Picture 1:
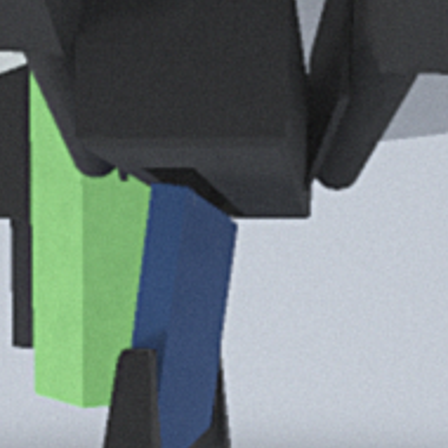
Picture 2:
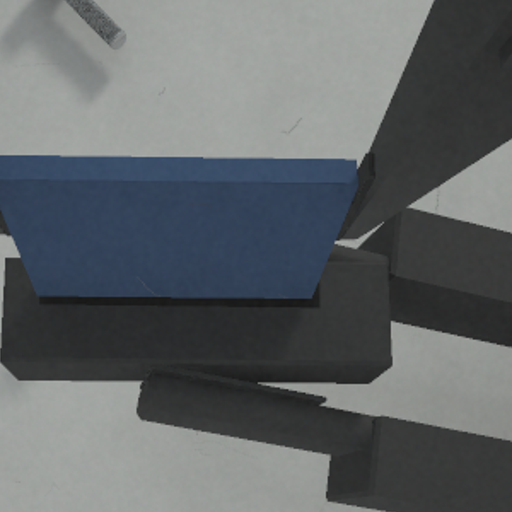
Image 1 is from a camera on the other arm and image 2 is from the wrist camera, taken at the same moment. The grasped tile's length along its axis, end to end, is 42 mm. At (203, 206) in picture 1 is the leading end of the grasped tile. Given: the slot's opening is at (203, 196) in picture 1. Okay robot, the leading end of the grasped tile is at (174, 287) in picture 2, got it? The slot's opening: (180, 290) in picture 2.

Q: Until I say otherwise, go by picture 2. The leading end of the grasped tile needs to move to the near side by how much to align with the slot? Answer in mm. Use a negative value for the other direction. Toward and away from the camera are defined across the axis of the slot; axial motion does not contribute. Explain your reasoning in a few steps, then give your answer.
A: Picture 2: leading end at (174, 287), slot at (180, 290)
Picture 1: leading end at (203, 206), slot at (203, 196)
Let g be the gap along the axis, d the offset away from picture 2's camera, and s the offset to the right in picture 2
s ≈ -1.2 mm
In picture 2 it looks 0.6 mm out along the axis: 0.34 g + 0.94 d + 0.01 s = 0.6
In picture 1 it looks 1.7 mm out along the axis: 0.99 g + 0.02 d - 0.11 s = 1.7
Solving: g = 1.6 mm, d = 0.1 mm
Answer: 0.1
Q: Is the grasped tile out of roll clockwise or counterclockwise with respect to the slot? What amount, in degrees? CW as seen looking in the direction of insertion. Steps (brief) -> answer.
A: Across its leading end, its midline runs from (38, 286) to (310, 288)
Matched to the slot, that would run from (38, 286) to (310, 288)
So it's rolled about 0°
Answer: 0°
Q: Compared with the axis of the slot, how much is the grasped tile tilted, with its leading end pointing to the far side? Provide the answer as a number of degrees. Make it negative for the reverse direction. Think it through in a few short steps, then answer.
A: If it were straight, the grasped tile would be seen about 20° from end-on
It's seen about 27° from end-on
Its tail end leans 27 - 20 = 7° to the far side, so its leading end points to the near side
Answer: -7
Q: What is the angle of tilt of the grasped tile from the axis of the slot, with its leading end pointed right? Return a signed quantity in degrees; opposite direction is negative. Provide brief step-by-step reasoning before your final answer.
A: Leading end at (174, 287)
30 mm back along its center line: (174, 210)
If it were straight, that would be at (175, 228)
The difference has a component of 1.7 px left
At about 5.65 px/mm, that's 1.7 / 5.65 = 0.3 mm
Its tail end leans asin(0.3 / 30) = 1° that way, so its leading end points right
Answer: 1
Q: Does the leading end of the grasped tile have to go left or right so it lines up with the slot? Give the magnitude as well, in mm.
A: Right, 1.2 mm
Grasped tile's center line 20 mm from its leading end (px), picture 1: (187, 325)
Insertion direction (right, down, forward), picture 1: [0.03, -0.99, -0.11]
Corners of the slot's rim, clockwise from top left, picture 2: (40, 273), (319, 276), (320, 307), (38, 304)
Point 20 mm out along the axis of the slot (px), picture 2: (181, 254)
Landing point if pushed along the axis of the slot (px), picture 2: (174, 290)
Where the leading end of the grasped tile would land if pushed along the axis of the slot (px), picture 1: (204, 197)
